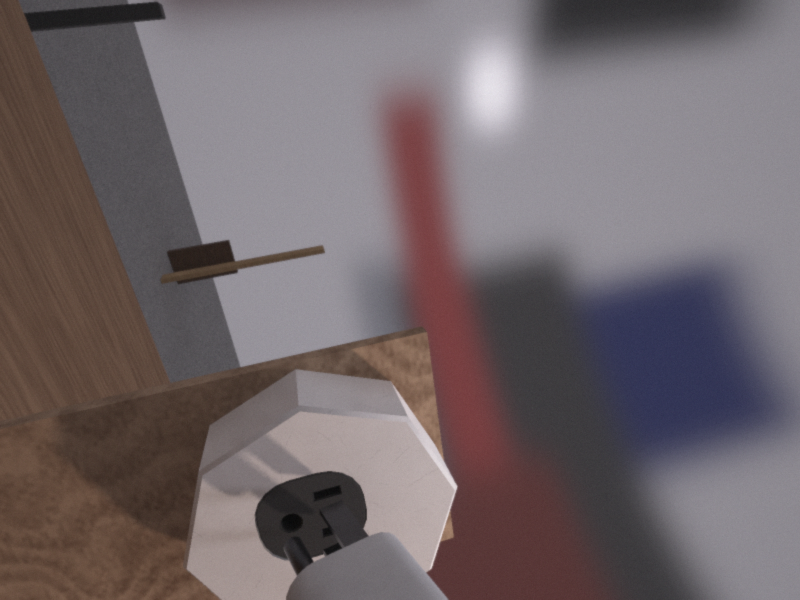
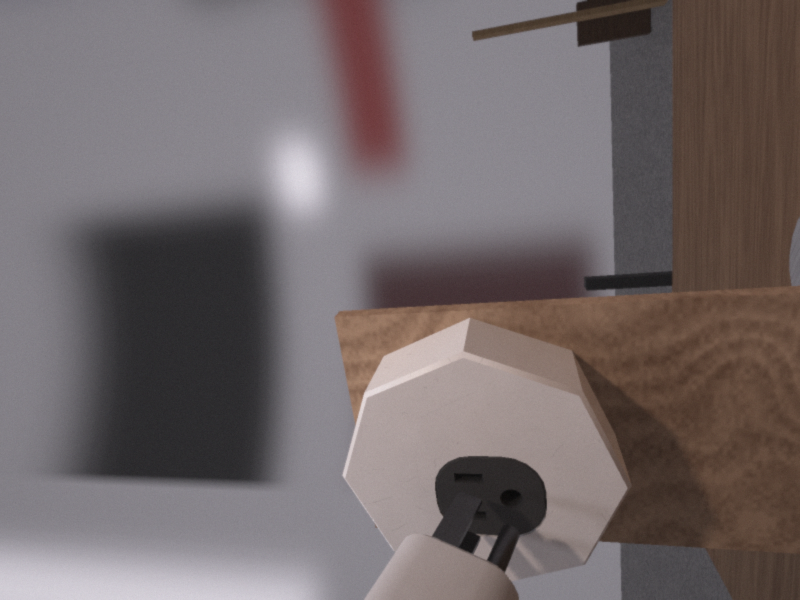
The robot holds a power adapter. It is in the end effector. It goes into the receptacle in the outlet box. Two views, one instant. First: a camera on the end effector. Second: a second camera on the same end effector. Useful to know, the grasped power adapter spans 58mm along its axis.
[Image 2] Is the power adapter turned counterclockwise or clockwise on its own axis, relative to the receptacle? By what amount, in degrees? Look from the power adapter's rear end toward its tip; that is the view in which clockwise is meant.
clockwise, 7°
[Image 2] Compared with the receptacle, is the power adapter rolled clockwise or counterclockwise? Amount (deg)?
clockwise, 7°
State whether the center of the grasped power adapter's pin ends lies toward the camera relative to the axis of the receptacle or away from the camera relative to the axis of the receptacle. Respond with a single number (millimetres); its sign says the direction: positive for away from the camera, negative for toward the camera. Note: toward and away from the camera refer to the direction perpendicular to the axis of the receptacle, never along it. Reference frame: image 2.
+1.1
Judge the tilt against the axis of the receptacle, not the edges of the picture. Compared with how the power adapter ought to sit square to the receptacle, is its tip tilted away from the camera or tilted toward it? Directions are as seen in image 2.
Toward it
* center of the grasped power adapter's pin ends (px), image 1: (313, 534)
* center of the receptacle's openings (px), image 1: (312, 517)
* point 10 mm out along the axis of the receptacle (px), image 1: (315, 544)
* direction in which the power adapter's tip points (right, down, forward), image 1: [-0.52, -0.22, 0.83]
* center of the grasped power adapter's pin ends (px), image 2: (488, 522)
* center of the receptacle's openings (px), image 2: (489, 497)
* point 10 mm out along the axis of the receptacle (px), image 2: (488, 526)
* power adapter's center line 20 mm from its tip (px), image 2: (457, 585)
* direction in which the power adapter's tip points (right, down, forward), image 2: [0.50, -0.35, 0.80]
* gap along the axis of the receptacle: 7.5 mm
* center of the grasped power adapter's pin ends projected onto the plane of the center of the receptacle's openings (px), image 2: (490, 501)
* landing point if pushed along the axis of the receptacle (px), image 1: (311, 513)
